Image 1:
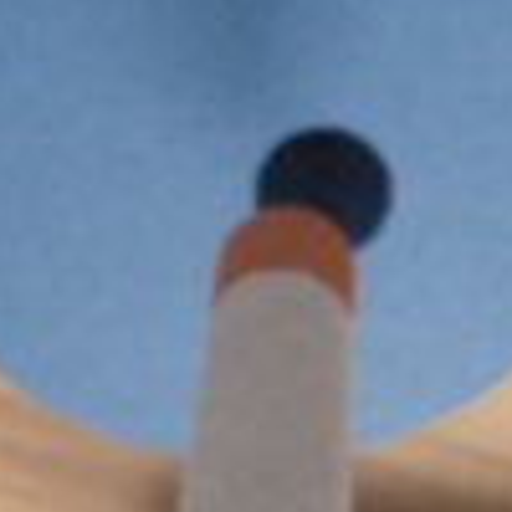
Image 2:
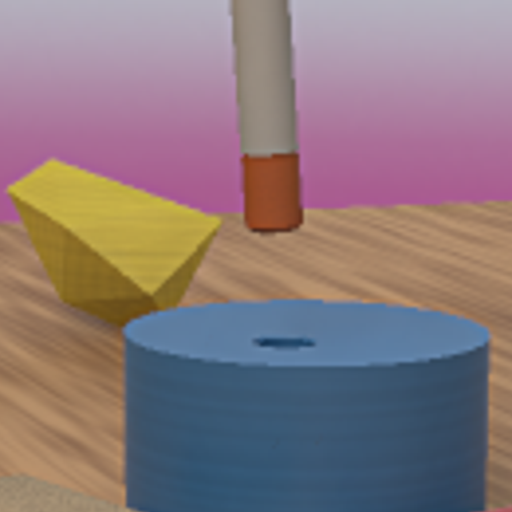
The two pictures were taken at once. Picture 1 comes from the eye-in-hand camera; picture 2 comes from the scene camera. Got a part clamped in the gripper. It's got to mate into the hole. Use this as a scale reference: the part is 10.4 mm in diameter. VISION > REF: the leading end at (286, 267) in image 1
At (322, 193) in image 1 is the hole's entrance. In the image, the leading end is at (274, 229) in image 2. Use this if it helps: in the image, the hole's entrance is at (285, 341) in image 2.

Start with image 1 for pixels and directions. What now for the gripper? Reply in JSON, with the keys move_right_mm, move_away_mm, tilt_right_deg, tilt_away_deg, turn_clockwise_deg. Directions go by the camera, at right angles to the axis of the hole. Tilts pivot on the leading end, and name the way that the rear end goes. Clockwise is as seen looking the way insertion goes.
{"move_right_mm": 3.2, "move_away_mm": 0.3, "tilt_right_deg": 3, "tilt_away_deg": -3, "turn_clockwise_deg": 0}
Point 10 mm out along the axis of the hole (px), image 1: (325, 229)
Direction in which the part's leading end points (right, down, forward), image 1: [0.07, -0.37, 0.93]
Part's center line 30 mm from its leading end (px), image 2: (263, 61)
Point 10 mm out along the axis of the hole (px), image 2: (285, 287)
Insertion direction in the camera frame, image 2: [-0.02, 0.96, 0.26]
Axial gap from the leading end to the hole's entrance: 20.0 mm
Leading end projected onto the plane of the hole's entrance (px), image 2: (274, 339)
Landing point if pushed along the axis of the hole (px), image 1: (283, 193)
